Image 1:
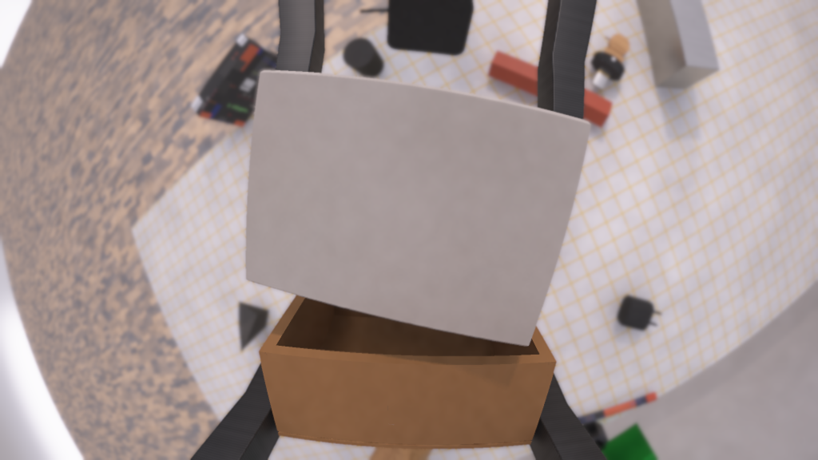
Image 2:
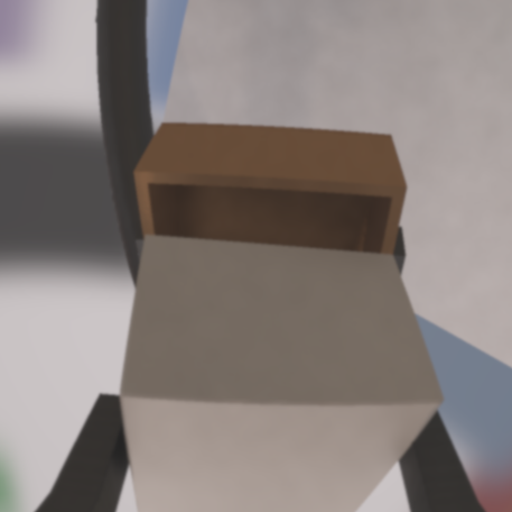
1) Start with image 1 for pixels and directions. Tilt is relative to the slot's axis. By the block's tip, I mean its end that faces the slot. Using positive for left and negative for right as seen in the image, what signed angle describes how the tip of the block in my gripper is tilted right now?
8°
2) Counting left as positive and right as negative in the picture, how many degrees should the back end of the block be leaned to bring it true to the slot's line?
8°
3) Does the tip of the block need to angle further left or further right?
Further right
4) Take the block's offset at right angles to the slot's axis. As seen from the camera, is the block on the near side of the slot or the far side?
near
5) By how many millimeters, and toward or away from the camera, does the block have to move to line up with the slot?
5.7 mm away from the camera.
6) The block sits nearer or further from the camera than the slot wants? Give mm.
Nearer, 5.7 mm.
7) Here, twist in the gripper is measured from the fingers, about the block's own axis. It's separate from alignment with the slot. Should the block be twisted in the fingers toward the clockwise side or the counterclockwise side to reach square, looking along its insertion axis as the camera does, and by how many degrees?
the counterclockwise side, 8 degrees
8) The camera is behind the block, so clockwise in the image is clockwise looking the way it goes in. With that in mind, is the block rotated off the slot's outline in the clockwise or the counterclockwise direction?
It's rotated off in the clockwise direction.
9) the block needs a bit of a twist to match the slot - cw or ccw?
ccw
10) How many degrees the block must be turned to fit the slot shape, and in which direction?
8° counterclockwise
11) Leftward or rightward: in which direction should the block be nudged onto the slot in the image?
Rightward
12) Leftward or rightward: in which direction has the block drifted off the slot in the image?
Leftward
